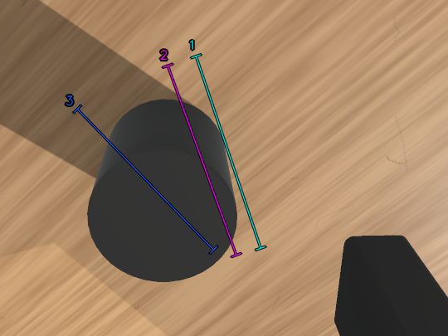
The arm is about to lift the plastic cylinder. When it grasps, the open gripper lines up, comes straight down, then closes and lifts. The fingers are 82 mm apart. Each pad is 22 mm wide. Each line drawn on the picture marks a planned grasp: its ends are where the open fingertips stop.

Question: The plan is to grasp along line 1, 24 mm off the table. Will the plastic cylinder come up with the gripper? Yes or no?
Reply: No
